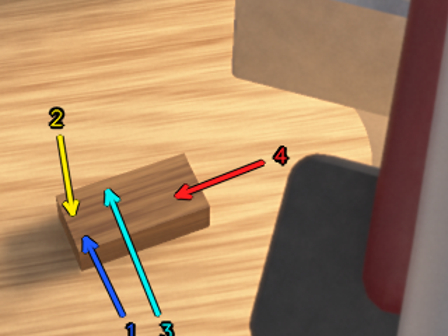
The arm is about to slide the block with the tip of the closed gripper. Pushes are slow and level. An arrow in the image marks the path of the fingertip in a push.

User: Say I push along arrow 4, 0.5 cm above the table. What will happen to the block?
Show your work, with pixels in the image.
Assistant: The push goes from (262, 162) to (177, 195).
In the image, it goes mostly left.
The center of mass is at (133, 211).
The push's line passes through the center of mass.
Pushing left, through the center of mass, slides it with almost no turn.
Answer: It slides along with almost no turn.
